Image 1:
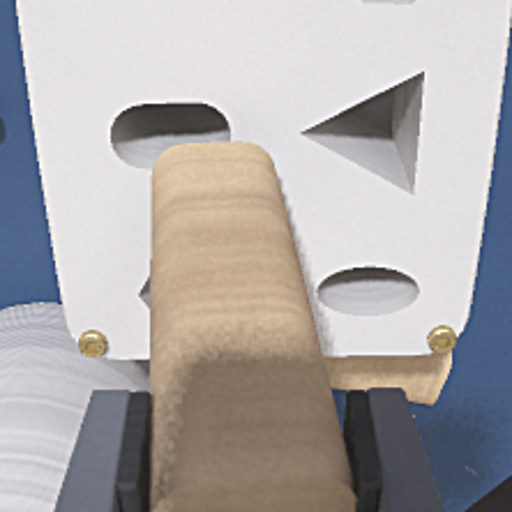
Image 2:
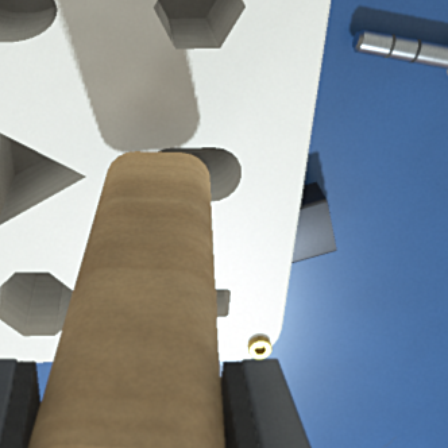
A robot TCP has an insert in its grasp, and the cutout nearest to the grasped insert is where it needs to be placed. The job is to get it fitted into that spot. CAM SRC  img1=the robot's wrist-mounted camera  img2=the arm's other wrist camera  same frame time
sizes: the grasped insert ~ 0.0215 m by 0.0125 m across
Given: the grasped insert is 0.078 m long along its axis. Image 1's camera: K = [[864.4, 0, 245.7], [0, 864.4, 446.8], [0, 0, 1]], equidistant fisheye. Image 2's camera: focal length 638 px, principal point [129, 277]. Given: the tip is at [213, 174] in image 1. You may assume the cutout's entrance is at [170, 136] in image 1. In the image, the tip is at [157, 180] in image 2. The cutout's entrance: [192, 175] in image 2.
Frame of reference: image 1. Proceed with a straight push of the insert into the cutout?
No. Tilt the insert's back end 4.8° to the left, pivoting on its tip. Shift the insert 8 mm to the left and 2 mm nearer to the camera. Then push it straight in.
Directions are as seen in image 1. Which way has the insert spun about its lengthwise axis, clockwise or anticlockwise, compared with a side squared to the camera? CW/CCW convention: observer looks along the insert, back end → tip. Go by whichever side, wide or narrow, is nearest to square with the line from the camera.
Clockwise
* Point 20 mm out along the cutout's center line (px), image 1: [161, 184]
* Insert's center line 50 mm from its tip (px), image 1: [234, 349]
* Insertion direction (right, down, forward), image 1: [0.00, -0.69, 0.72]
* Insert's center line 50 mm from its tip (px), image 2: [141, 326]
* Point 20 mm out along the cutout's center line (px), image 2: [200, 217]
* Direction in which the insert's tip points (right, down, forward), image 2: [0.08, -0.54, 0.84]
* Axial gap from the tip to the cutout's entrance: 10 mm
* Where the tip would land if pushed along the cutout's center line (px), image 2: [156, 161]
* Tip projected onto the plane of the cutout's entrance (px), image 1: [215, 151]
